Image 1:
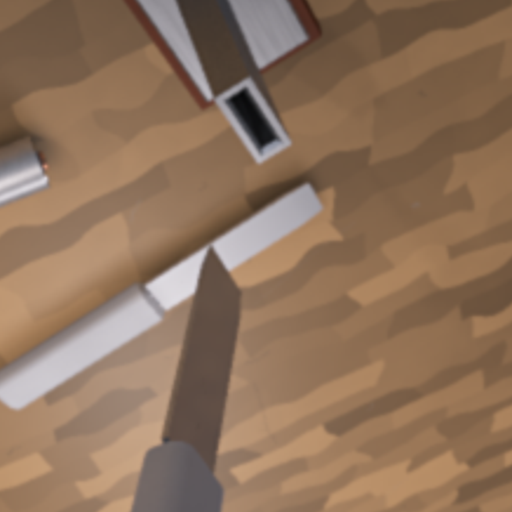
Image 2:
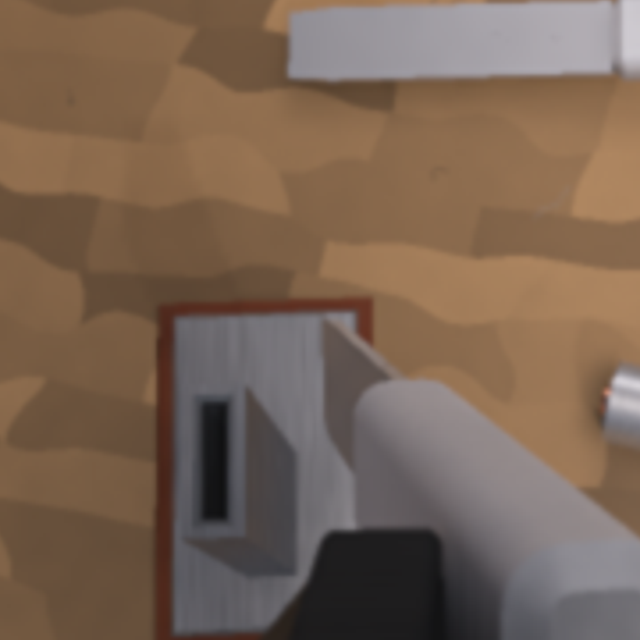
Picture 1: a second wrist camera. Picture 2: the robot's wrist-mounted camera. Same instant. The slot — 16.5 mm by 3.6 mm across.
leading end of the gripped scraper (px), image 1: (225, 269)
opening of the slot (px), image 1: (254, 122)
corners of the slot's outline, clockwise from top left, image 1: (229, 100), (244, 91), (277, 142), (263, 151)
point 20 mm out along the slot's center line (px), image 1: (279, 183)
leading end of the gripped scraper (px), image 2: (325, 368)
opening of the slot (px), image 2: (213, 459)
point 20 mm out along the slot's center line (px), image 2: (185, 434)
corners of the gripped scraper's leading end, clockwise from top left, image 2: (321, 317), (327, 317), (329, 419), (323, 419)
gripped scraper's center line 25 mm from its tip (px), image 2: (352, 400)
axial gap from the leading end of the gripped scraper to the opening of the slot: 27.3 mm
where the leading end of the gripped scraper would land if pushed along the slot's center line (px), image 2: (345, 410)
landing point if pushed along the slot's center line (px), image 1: (195, 183)
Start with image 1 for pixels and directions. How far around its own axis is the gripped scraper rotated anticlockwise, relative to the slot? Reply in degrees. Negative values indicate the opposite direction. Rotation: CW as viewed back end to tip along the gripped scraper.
0.5
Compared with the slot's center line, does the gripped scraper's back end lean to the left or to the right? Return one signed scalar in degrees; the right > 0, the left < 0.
-15.6
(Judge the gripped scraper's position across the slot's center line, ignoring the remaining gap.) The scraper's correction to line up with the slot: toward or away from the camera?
Toward
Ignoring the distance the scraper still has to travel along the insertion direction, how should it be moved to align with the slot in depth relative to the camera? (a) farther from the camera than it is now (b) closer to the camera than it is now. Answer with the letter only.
b
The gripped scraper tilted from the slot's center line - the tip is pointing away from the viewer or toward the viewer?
away
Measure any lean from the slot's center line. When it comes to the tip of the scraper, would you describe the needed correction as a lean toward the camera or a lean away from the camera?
Toward
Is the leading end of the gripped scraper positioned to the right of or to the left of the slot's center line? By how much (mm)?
16.5 mm left
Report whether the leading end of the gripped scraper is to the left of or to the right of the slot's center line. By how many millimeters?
16.5 mm left
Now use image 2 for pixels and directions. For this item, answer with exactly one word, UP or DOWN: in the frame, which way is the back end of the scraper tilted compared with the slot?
DOWN
